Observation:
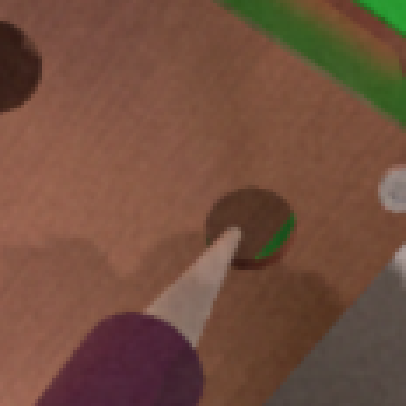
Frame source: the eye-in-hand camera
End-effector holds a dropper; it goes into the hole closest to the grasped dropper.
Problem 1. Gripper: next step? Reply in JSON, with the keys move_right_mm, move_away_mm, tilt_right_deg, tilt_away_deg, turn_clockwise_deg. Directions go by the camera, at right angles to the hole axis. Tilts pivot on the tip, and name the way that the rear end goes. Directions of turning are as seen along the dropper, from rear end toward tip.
{"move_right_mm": 2.0, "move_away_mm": 0.6, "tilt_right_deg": 18, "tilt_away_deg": 7, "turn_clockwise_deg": 0}
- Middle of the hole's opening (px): (250, 229)
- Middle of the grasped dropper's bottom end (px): (234, 233)
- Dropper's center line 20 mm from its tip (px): (185, 305)
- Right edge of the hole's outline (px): (296, 223)
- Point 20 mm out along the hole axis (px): (261, 317)
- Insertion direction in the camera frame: [-0.02, -0.63, 0.77]
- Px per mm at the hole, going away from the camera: 7.3
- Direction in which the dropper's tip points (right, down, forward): [0.30, -0.54, 0.78]
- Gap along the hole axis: 1.5 mm
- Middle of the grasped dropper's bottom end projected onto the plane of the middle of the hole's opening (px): (234, 227)
